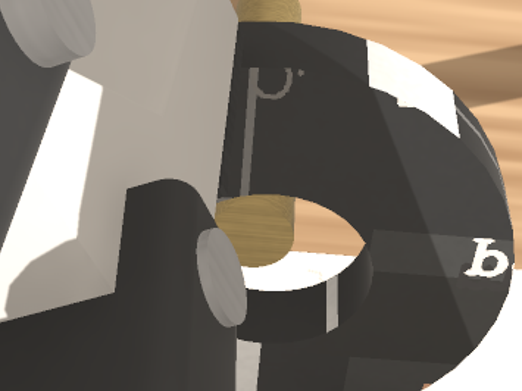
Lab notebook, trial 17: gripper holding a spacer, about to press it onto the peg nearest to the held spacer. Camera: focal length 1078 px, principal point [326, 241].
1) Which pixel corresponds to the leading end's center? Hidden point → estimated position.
[272, 221]

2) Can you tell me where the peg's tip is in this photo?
[251, 236]

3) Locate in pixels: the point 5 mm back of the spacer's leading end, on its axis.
[270, 261]

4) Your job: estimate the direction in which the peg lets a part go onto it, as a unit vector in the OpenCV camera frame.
[0.00, -0.67, 0.74]

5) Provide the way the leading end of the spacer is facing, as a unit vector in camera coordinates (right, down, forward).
[0.00, -0.67, 0.74]

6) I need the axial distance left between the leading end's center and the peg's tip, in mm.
1.6

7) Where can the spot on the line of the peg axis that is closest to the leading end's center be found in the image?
[250, 248]

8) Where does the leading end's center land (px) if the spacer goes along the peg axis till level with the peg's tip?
[272, 209]

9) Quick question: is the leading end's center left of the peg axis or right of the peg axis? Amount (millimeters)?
1.7 mm right

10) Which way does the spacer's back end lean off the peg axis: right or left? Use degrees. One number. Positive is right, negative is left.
0

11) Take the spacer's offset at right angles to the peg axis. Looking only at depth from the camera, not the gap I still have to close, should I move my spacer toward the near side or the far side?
Toward the far side.
